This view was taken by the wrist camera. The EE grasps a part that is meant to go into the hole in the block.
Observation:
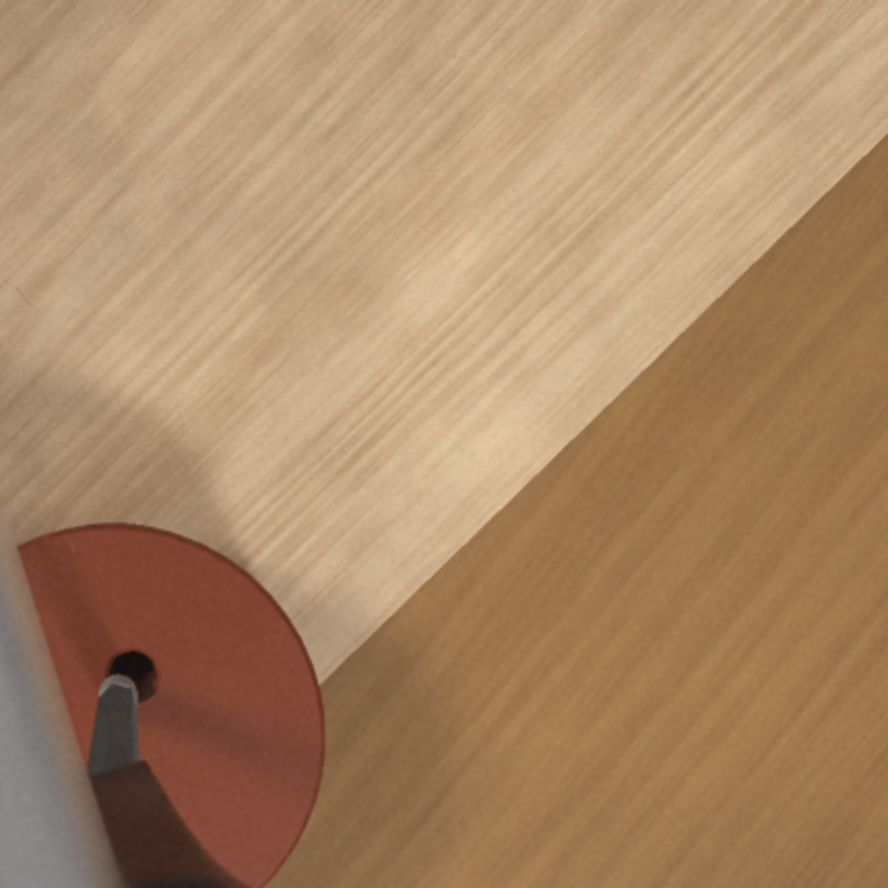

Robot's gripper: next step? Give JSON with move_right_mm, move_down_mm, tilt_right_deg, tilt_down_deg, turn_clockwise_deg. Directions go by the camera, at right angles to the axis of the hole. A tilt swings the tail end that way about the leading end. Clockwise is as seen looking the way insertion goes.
{"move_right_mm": 3.9, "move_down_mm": -4.2, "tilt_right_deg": 0, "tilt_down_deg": 0, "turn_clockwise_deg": 0}
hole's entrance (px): (132, 675)
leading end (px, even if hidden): (118, 693)
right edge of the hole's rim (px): (156, 675)
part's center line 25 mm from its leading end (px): (117, 712)

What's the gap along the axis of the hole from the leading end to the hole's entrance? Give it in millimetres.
Unclear when looking along the axis: probably 0 to 26 mm. A side view would help.
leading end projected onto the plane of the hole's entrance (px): (118, 691)
